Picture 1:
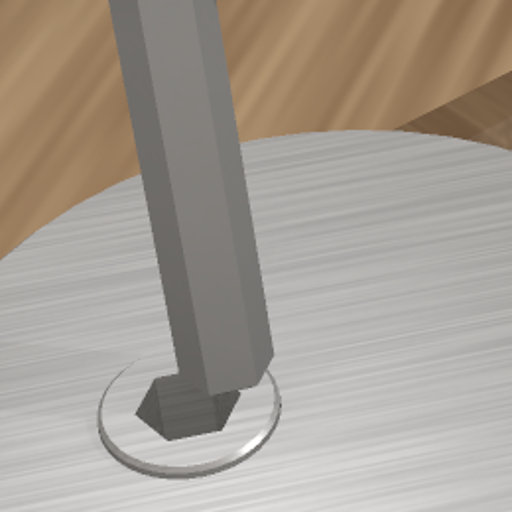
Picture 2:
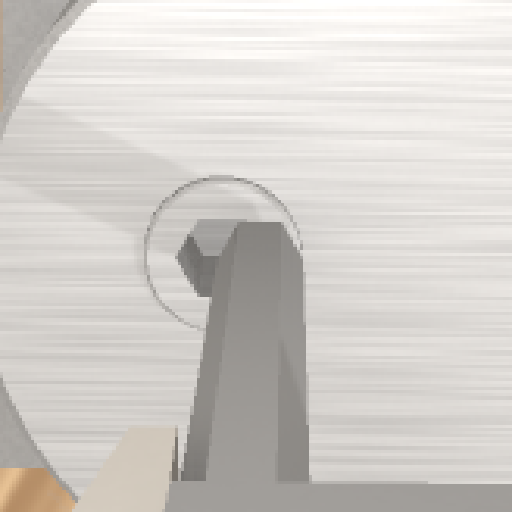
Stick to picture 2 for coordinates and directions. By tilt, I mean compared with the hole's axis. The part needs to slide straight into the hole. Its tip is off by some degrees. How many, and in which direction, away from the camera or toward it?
5 degrees, away from the camera.

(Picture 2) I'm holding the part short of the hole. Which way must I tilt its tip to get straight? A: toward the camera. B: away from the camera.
A

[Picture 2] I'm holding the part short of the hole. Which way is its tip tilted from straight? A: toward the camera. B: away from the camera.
B

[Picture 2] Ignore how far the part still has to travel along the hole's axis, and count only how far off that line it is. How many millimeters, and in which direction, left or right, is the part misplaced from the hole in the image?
3.7 mm, right

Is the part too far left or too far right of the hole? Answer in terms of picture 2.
right

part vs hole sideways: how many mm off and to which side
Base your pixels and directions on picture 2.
3.7 mm, right

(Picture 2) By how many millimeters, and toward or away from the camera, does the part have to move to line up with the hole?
1.1 mm away from the camera.

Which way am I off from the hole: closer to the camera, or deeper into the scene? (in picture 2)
Closer to the camera.
